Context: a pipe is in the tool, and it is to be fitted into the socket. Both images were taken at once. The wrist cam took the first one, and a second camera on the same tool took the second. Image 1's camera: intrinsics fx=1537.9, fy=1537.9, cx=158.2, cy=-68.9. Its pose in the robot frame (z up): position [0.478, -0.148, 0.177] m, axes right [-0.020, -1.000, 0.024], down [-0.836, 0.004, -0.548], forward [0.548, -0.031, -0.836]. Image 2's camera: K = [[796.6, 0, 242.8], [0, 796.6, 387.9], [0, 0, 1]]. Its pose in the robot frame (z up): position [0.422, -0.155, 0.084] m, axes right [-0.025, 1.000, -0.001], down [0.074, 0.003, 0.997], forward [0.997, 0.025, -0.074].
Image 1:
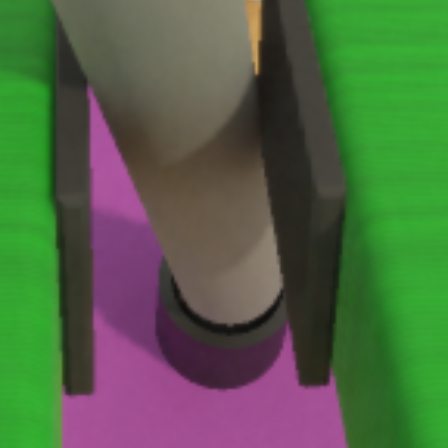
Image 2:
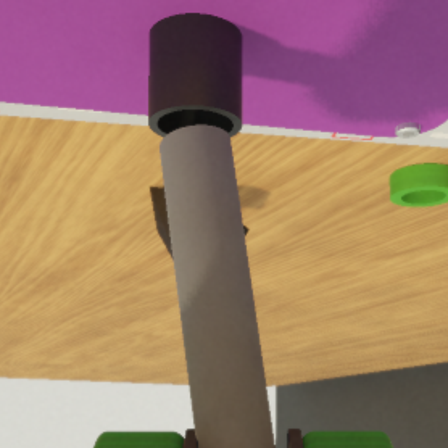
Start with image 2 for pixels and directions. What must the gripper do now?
Swing the pipe's back end 7° left and 8° away from the camera, pivoting on its tip. Then push it straight in.
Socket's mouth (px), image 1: x=228, y=279
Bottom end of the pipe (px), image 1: x=230, y=269
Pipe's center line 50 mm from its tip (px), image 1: x=178, y=90
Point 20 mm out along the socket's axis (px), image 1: x=242, y=193
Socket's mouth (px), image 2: x=195, y=125
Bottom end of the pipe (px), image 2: x=195, y=144
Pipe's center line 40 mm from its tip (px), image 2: x=233, y=427
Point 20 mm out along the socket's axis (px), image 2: x=194, y=267
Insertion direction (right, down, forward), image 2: [0.00, -1.00, 0.07]
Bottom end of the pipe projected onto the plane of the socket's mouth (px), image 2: x=195, y=125
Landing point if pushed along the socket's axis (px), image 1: x=228, y=280
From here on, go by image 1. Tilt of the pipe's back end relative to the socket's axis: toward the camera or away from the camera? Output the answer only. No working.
Toward
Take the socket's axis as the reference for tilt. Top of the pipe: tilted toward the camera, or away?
Toward
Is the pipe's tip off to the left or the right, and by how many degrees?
The right, 6°
